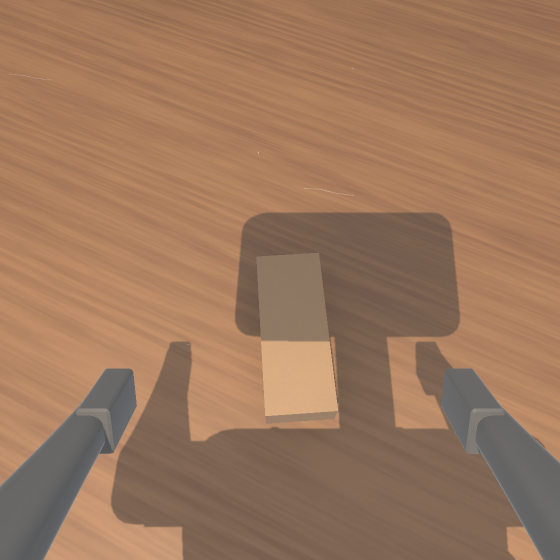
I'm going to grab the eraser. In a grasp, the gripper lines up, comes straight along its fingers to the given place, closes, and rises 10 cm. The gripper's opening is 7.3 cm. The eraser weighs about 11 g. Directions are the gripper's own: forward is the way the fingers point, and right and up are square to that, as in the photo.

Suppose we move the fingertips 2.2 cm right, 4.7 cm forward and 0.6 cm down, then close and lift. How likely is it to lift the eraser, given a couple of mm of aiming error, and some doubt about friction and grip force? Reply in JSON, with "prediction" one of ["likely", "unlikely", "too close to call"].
{"prediction": "likely"}

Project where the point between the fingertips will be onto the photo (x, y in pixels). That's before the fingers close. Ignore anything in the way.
(354, 329)

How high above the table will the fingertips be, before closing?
0.8 cm
